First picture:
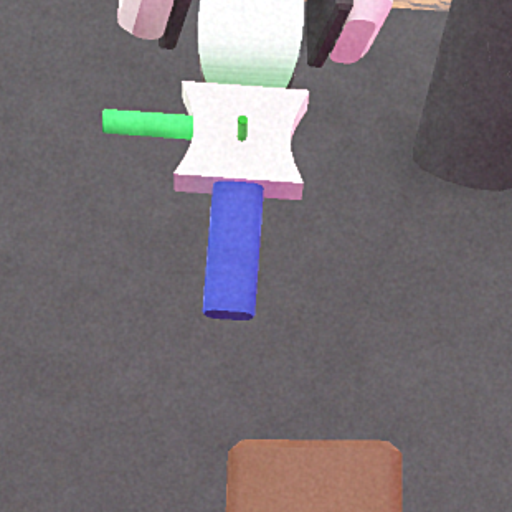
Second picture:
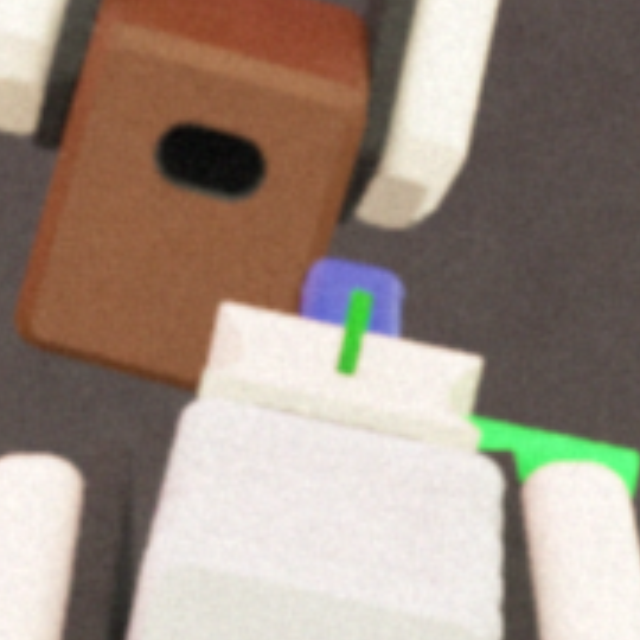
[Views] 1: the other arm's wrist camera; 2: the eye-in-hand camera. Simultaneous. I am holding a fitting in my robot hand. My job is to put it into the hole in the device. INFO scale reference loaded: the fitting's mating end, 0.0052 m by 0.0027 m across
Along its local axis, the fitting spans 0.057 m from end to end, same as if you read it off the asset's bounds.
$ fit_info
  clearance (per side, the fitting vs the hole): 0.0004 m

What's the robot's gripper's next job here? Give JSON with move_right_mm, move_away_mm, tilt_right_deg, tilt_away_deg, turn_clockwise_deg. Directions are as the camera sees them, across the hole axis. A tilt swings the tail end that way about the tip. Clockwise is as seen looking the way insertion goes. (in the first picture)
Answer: {"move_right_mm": 8.6, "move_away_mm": -0.5, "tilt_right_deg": -2, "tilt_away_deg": 1, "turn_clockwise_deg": 4}
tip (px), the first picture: [228, 315]
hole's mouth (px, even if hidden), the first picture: [313, 455]
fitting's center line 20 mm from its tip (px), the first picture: [242, 132]
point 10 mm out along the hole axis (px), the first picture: [314, 357]
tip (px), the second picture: [354, 287]
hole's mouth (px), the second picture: [210, 162]
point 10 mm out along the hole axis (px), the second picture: [201, 217]
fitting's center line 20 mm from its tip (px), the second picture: [337, 413]
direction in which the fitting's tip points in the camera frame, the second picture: [0.08, -0.23, 0.97]
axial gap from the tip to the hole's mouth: 1.43 cm
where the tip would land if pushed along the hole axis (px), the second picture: [356, 203]
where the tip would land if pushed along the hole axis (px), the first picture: [223, 455]
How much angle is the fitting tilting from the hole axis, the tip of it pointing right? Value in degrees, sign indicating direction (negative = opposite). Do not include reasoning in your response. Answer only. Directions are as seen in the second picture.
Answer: +2
